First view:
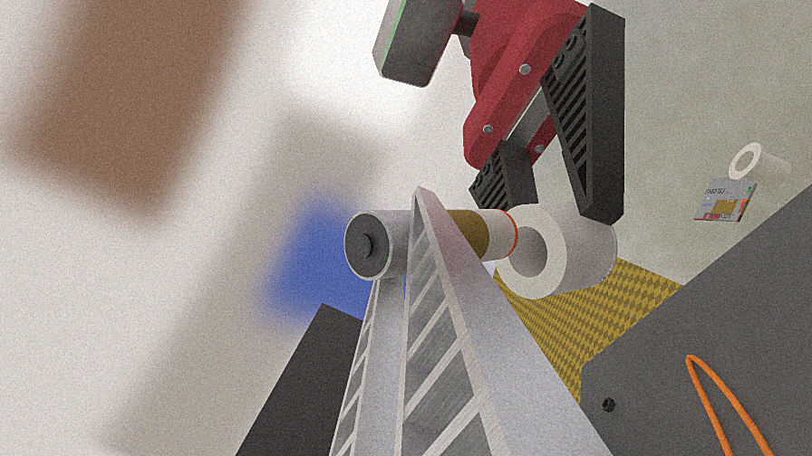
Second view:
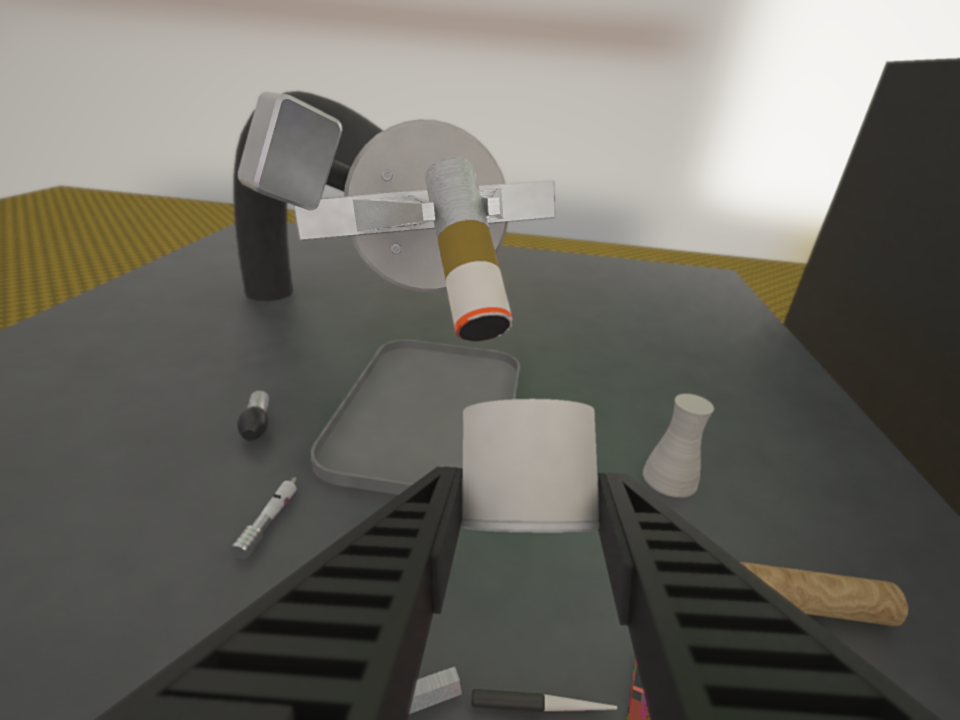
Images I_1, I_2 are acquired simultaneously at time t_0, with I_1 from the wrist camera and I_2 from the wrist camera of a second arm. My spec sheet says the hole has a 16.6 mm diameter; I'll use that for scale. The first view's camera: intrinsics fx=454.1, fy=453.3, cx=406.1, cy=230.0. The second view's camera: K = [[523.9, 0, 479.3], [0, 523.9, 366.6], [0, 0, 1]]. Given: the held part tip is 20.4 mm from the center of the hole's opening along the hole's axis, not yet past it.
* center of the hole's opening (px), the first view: [526, 251]
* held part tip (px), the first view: [495, 234]
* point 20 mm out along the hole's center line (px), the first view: [480, 258]
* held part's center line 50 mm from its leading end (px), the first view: [365, 245]
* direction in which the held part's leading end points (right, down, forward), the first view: [0.67, -0.04, 0.74]
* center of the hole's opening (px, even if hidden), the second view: [528, 411]
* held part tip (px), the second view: [484, 329]
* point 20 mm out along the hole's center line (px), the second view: [527, 331]
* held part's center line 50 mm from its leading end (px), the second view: [449, 175]
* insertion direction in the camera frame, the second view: [-0.01, 0.97, -0.25]
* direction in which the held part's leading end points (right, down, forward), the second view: [0.19, 0.90, -0.39]
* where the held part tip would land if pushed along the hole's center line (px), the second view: [484, 411]
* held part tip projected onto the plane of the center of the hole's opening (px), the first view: [543, 229]
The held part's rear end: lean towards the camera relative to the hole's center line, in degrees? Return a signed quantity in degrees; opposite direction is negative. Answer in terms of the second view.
-8
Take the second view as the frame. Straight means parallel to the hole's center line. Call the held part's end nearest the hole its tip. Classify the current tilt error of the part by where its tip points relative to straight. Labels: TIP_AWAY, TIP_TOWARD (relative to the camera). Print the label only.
TIP_TOWARD
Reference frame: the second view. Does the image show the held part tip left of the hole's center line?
yes
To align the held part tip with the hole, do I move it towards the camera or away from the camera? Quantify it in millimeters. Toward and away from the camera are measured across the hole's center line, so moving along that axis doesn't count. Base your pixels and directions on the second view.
away, 1 mm
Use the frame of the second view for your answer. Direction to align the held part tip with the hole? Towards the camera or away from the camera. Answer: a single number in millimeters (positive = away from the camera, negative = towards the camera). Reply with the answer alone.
1
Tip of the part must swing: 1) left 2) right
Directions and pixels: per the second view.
1
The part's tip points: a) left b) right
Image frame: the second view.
b
